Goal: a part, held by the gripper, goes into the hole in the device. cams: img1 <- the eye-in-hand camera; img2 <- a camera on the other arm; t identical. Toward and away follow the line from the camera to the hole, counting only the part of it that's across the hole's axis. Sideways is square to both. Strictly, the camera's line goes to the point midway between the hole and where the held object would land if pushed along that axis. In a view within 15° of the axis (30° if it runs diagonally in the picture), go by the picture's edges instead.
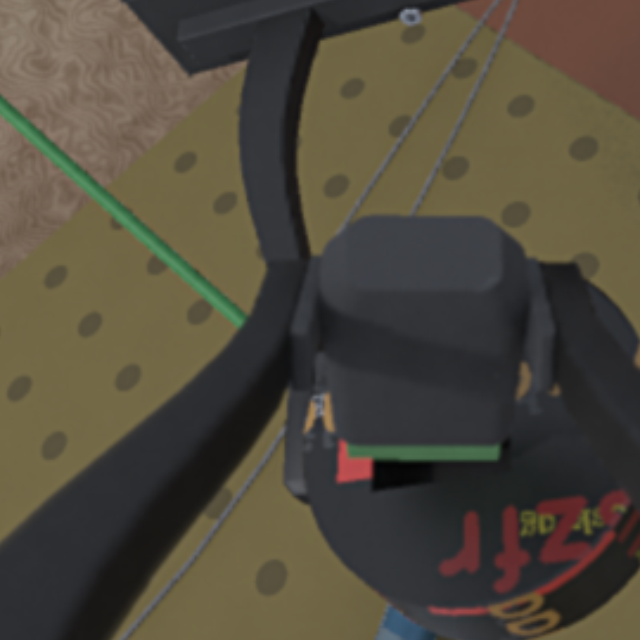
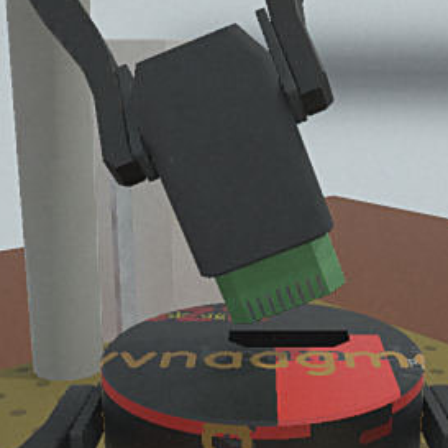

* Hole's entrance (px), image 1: [439, 453]
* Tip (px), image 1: [422, 433]
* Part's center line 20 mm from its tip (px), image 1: [423, 364]
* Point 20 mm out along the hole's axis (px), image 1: [385, 390]
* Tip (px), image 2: [289, 302]
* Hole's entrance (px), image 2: [289, 338]
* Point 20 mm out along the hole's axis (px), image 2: [290, 225]
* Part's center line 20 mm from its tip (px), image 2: [246, 194]
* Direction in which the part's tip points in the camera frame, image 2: [0.36, 0.90, 0.24]
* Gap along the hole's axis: 7 mm
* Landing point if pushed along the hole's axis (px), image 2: [289, 339]
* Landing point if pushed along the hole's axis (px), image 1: [439, 452]
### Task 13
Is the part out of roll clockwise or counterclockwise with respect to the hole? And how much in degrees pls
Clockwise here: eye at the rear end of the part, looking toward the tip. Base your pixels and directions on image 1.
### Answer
0 degrees
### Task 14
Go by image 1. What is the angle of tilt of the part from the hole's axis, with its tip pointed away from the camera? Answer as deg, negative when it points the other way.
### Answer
14
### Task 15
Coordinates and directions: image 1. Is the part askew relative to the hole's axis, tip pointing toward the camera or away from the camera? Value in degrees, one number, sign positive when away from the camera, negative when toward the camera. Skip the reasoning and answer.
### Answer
14
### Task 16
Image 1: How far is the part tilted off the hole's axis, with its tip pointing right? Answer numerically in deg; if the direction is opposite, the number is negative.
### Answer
-16
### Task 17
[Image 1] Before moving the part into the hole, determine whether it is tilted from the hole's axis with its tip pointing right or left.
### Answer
Left
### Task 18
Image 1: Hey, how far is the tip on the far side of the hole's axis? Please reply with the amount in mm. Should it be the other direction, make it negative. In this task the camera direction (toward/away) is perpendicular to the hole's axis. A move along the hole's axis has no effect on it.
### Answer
0
